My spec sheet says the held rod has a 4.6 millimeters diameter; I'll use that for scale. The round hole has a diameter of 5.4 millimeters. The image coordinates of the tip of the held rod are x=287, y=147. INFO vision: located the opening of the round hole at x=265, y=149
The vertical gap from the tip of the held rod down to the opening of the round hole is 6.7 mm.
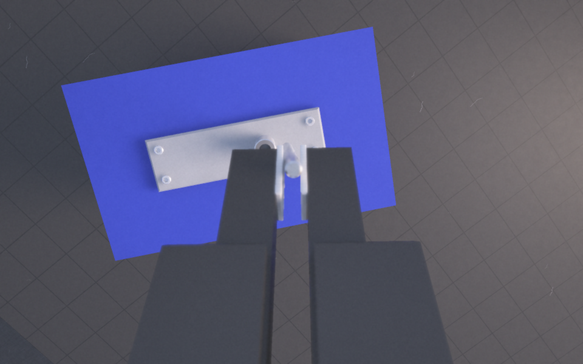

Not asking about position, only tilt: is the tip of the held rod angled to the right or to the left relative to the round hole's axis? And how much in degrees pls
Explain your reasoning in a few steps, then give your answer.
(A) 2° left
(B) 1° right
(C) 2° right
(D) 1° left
Tip at x=287, y=147
50 mm back along its center line: x=291, y=161
If it were straight, that would be at x=295, y=171
The difference has a component of 4.8 px to the left
At about 3.26 px/mm, that's 4.8 / 3.26 = 1.5 mm
Its tail end leans asin(1.5 / 50) = 2° that way, so its tip points to the right
So: C
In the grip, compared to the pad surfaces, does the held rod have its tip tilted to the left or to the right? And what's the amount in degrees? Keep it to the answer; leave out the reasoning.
3° left
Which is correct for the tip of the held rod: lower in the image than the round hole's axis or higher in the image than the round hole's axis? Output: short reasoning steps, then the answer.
Tip at x=287, y=147, round hole at x=265, y=149
Gap along the axis ≈ 6.7 mm
Pushed straight in, it lands at x=286, y=145
Its miss has a component of 4.2 px toward the top of the picture
Scale that way ≈ 2.25 px/mm
Offset = 4.2 / 2.25 = 1.9 mm
So: Higher
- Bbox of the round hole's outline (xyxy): [259, 143, 271, 155]
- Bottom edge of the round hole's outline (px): x=265, y=155
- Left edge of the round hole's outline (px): x=259, y=149
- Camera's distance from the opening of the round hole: 18.3 cm
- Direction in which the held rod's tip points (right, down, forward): [-0.04, -0.16, 0.99]
